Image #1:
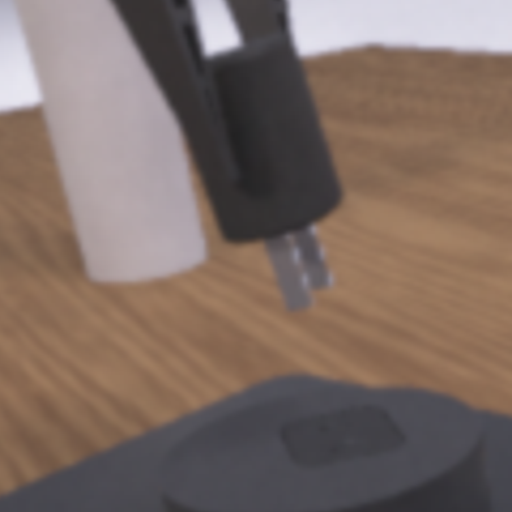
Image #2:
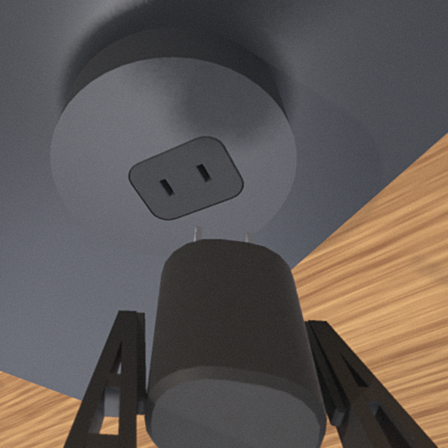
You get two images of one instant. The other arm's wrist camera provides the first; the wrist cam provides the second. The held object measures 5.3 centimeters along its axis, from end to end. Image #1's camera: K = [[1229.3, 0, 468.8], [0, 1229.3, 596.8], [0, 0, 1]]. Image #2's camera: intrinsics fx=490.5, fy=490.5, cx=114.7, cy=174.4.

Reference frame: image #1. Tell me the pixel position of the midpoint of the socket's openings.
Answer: (340, 435)

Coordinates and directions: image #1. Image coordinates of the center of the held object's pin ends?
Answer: (311, 298)

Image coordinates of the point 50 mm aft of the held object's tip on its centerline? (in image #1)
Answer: (232, 69)

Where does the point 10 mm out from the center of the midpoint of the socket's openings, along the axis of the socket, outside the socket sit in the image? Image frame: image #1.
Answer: (333, 394)

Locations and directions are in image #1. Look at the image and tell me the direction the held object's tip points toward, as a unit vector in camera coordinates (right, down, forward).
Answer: [0.26, 0.83, 0.49]

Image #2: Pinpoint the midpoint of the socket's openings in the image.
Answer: (185, 181)

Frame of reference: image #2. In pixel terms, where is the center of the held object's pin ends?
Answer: (222, 238)

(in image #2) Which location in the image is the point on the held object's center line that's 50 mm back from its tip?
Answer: (231, 414)

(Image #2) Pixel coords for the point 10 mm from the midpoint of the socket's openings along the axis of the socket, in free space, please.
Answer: (185, 201)

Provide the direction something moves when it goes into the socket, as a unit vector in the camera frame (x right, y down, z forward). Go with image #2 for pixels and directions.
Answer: [0.11, -0.60, 0.80]

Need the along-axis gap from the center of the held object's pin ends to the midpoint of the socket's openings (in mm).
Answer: 29.7 mm

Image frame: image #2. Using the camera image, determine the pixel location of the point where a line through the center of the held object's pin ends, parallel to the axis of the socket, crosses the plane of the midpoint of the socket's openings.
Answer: (216, 170)

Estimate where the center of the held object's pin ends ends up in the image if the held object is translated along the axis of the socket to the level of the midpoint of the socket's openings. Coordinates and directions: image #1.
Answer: (334, 420)

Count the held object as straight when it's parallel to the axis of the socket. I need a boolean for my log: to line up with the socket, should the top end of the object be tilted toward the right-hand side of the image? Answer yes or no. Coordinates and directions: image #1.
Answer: yes

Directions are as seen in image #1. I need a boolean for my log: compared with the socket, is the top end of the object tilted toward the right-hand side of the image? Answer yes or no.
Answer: no

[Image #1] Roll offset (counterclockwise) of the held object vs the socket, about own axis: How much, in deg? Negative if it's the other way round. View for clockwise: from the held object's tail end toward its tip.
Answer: -32

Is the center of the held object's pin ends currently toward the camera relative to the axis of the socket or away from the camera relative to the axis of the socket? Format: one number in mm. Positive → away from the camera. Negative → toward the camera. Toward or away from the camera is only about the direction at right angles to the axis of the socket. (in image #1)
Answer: 10.1

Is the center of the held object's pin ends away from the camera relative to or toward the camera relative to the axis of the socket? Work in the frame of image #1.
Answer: away

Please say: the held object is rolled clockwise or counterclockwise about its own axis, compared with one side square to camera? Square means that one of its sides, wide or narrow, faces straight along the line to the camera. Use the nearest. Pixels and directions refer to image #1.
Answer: clockwise

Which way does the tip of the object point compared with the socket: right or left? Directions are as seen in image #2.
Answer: Right

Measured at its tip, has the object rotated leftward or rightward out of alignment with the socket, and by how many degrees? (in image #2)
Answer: Rightward, 2°

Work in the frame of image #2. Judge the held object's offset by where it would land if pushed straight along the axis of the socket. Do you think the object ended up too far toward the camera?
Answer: Yes

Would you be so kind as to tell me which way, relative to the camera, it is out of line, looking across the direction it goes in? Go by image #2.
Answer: Toward the camera
